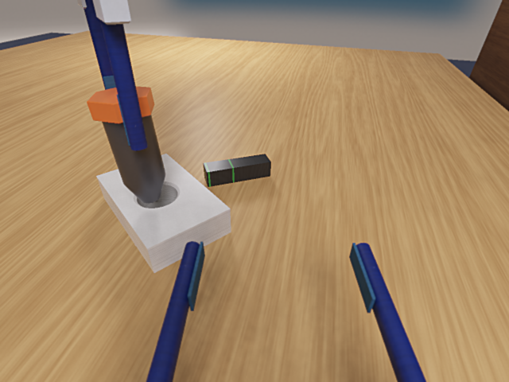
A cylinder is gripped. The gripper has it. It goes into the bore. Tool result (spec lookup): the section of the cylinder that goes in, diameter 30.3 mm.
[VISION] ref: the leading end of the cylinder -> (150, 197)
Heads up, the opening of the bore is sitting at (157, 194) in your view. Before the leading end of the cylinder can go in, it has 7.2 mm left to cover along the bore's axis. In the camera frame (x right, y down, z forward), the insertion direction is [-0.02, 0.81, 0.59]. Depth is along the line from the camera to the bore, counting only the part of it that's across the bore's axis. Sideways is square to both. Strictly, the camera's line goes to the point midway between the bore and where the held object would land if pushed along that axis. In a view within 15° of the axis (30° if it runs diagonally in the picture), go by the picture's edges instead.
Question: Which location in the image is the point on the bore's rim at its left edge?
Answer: (136, 198)
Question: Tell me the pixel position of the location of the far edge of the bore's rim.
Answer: (154, 183)
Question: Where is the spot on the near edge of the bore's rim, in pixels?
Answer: (159, 205)
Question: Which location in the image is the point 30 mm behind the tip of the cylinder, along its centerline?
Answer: (140, 163)
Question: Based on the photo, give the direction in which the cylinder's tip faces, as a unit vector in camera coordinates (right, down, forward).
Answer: [0.04, 0.82, 0.56]
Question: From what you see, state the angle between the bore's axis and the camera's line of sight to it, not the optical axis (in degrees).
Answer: 55 degrees
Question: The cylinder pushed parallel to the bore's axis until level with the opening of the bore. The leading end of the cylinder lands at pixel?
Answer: (152, 204)
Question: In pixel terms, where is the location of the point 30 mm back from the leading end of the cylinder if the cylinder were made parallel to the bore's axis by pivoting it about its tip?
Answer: (142, 163)
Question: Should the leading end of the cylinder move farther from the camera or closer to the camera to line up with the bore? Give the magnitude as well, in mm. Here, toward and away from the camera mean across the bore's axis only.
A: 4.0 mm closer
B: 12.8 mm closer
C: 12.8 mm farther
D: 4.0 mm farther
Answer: C
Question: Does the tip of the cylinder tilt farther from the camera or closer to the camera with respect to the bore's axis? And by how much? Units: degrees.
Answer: closer, 3 degrees
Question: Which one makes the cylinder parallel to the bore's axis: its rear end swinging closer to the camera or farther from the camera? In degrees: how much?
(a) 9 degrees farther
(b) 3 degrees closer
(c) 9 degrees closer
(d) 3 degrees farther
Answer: b
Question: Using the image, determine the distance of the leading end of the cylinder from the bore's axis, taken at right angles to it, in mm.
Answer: 13.9 mm
